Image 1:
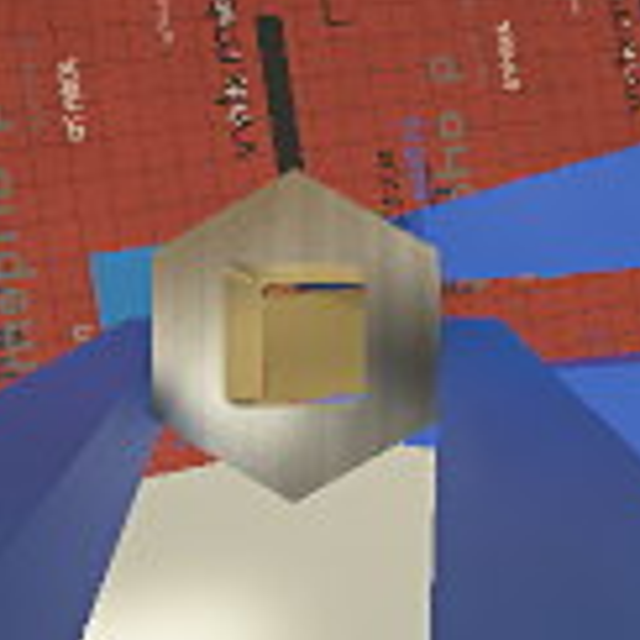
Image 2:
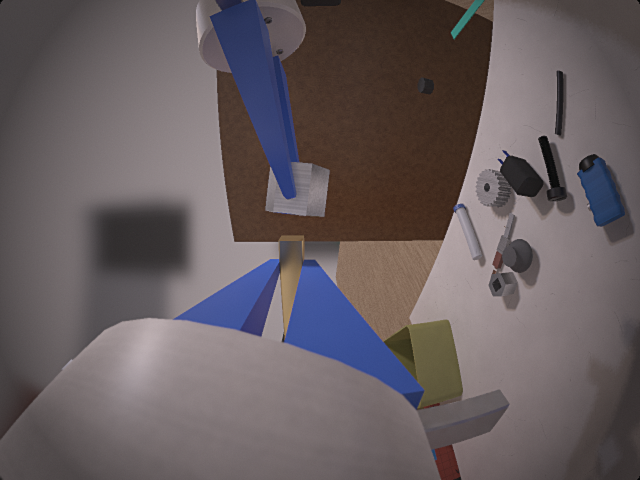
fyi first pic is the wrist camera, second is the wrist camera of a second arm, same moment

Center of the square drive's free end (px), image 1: (314, 346)
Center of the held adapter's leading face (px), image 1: (320, 341)
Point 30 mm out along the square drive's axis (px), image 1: (318, 373)
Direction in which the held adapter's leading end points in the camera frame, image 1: [0.00, 0.11, 0.99]
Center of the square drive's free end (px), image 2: (291, 238)
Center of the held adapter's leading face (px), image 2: (294, 213)
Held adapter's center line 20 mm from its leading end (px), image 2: (298, 175)
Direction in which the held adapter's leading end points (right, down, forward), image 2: [-0.12, 0.98, 0.13]
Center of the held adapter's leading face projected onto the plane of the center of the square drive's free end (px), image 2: (294, 238)
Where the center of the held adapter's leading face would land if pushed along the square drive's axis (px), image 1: (319, 332)

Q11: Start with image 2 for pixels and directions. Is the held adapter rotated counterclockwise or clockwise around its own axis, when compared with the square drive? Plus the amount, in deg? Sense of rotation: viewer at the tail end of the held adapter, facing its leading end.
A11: Clockwise, 4°

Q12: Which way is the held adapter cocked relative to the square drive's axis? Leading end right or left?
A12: Left

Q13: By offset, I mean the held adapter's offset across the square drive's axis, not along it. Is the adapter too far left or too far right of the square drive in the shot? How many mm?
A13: Right, 2 mm

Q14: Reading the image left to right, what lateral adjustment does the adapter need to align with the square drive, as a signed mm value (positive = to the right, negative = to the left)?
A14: -2 mm

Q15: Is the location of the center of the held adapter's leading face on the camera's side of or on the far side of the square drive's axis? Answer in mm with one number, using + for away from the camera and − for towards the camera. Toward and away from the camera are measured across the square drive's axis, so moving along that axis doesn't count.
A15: -1

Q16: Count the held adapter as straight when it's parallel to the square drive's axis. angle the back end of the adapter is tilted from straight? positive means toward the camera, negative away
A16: -6°

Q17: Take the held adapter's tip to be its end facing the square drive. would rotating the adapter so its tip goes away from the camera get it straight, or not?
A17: yes
